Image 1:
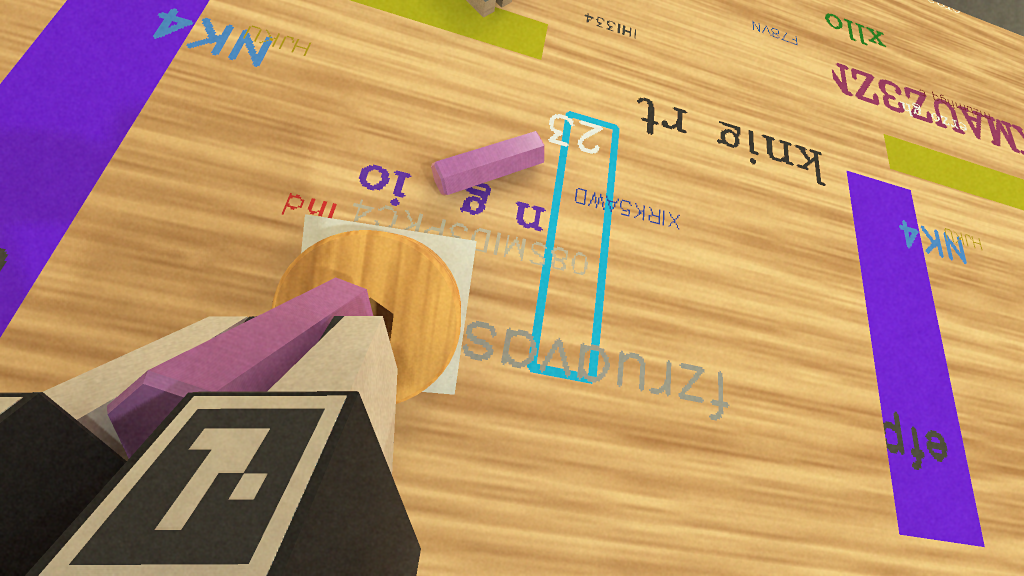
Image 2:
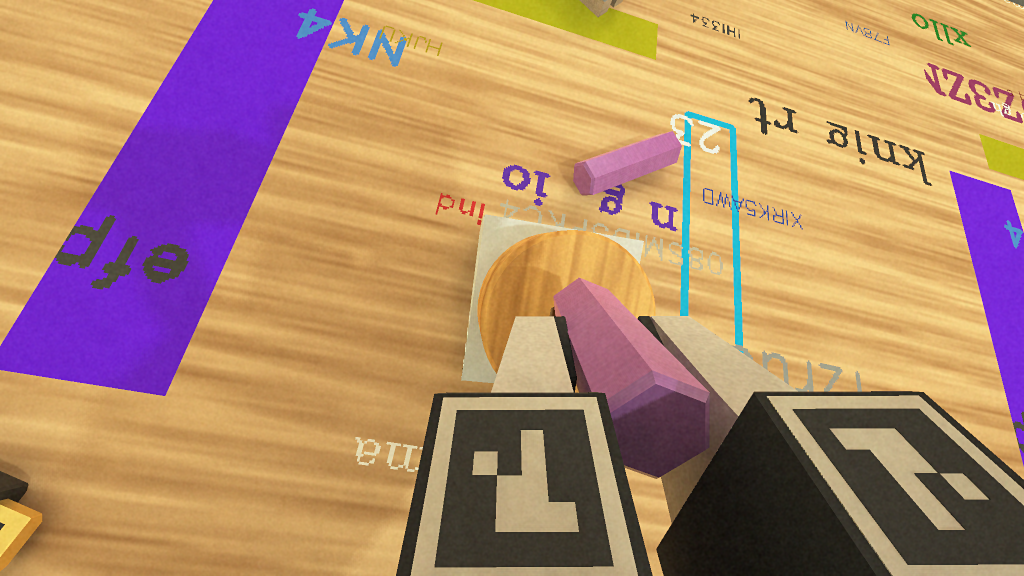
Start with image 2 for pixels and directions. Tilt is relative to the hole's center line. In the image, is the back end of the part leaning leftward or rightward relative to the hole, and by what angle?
Leftward, 8°

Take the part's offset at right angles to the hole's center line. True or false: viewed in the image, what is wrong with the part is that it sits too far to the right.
False

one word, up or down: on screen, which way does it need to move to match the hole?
down

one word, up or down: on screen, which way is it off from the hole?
up

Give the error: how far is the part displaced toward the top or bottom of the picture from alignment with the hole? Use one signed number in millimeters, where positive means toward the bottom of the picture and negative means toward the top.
-7.3 mm

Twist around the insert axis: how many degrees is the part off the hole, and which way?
17°, counterclockwise

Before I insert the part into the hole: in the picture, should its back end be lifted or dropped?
Lifted

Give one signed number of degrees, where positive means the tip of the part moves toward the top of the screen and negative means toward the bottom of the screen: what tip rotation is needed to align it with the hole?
-8

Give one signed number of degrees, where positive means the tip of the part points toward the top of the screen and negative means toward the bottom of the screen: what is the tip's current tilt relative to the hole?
8
